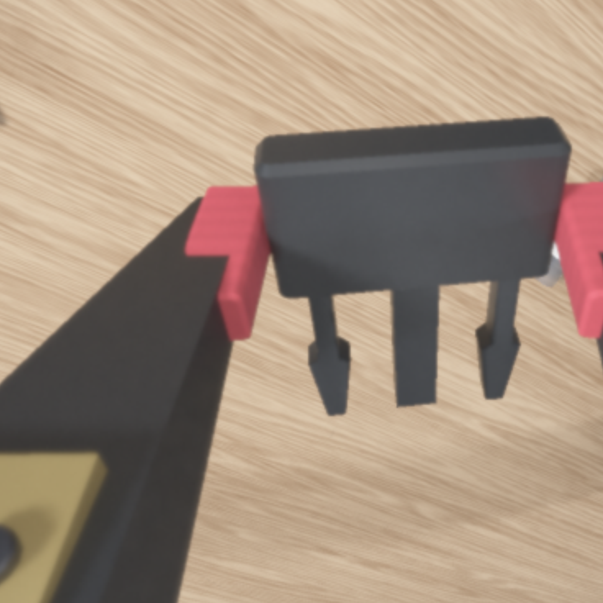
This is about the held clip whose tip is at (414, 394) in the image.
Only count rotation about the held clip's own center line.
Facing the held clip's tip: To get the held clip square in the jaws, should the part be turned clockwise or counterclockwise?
Counterclockwise

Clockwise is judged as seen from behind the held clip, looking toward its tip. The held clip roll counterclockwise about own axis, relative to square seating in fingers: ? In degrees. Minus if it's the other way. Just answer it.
7

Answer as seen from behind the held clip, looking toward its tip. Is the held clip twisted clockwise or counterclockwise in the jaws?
Counterclockwise
